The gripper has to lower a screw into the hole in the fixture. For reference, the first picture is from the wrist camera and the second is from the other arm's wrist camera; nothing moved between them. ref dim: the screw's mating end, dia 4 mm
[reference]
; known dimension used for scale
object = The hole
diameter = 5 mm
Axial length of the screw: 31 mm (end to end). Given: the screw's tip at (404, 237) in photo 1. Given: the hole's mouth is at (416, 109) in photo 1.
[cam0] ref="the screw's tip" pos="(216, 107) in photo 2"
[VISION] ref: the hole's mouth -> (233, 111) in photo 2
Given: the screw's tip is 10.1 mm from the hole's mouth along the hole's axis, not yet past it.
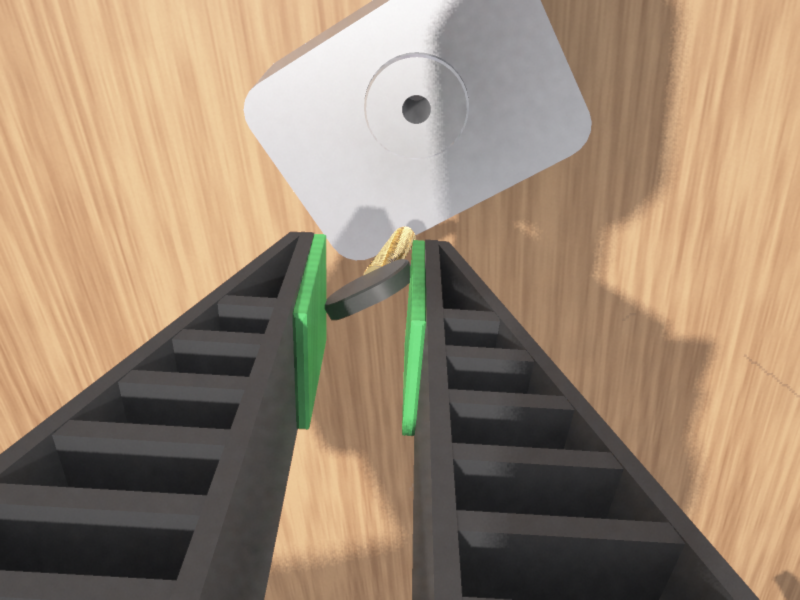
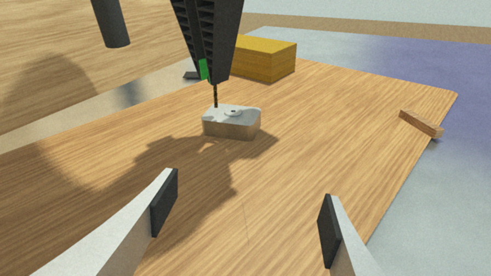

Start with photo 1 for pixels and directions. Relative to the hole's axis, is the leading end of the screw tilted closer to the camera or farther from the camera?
farther
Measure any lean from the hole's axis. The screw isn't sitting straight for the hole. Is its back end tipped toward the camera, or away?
Toward
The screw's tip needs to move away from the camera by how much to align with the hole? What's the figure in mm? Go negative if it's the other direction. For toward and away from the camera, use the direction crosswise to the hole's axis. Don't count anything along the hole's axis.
-19.4
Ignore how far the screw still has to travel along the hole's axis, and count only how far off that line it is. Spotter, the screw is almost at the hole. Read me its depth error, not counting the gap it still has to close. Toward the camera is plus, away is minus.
-19.4 mm
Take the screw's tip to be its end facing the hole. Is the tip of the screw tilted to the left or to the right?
The tip is tilted to the right.
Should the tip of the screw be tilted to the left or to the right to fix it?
The tip should be tilted to the left.
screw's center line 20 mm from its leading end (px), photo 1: (379, 273)
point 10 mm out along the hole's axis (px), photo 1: (416, 127)
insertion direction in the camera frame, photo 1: [0.02, -0.52, 0.85]
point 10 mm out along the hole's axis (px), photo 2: (232, 101)
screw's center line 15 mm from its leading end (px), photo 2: (215, 91)
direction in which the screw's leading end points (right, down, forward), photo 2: [0.02, 0.94, 0.33]
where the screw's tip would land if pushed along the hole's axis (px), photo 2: (217, 117)
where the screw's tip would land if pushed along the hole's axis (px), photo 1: (405, 213)
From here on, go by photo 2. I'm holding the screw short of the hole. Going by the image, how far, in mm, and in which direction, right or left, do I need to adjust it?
16.3 mm, right
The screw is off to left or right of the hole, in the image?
Left
